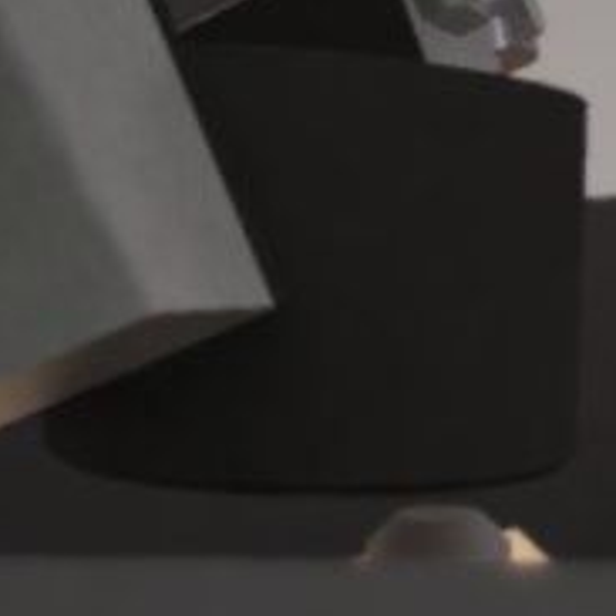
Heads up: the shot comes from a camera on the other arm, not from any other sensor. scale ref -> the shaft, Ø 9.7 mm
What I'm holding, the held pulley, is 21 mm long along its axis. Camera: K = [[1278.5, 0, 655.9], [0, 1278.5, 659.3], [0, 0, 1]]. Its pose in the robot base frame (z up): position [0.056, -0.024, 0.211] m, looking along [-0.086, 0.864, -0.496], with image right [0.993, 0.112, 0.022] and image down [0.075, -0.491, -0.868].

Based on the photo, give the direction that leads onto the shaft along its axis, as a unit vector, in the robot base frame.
[0.04, -0.22, -0.98]

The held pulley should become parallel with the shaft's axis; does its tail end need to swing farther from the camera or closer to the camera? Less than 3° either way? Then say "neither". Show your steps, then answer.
Leading end at [323, 452]
20 mm back along its center line: [314, 103]
If it were straight, that would be at [300, 103]
The difference has a component of 0.8 px closer to the camera
At about 2.22 px/mm, that's 0.8 / 2.22 = 0.4 mm
Its tail end leans asin(0.4 / 20) = 1° that way, so its leading end points farther from the camera
=> neither

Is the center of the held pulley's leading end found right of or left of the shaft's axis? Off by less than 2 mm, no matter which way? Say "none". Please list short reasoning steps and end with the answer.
Leading end at [323, 452], shaft at [438, 513]
Gap along the axis ≈ 4.8 mm
Pushed straight on, it lands at [328, 528]
Its miss has a component of 110.7 px left
Scale that way ≈ 15.64 px/mm
Offset = 110.7 / 15.64 = 7.1 mm
=> left

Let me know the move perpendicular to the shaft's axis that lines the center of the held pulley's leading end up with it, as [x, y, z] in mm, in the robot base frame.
[5.4, 6.0, -1.1]

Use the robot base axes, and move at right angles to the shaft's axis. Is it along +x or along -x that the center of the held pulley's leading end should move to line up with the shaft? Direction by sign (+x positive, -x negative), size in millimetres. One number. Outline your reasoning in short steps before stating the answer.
Move right ≈ 7.1 mm, along [0.95, 0.31, -0.03]
Move farther from the camera ≈ 4.1 mm, along [-0.31, 0.93, -0.22]
x: 7.1 × 0.95 + 4.1 × -0.31 = 5.5 mm
=> +5.5

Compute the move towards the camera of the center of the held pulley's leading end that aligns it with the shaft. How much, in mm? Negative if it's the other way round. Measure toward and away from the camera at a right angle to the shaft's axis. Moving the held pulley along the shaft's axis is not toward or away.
-4.1

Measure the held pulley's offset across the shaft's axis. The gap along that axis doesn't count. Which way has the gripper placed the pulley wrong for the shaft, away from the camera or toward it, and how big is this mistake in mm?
Toward the camera, 4.1 mm.
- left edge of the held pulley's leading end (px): [51, 446]
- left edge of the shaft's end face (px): [395, 514]
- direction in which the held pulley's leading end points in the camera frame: [-0.05, 0.95, 0.30]
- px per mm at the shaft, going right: 15.0
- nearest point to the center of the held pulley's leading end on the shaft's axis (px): [435, 441]
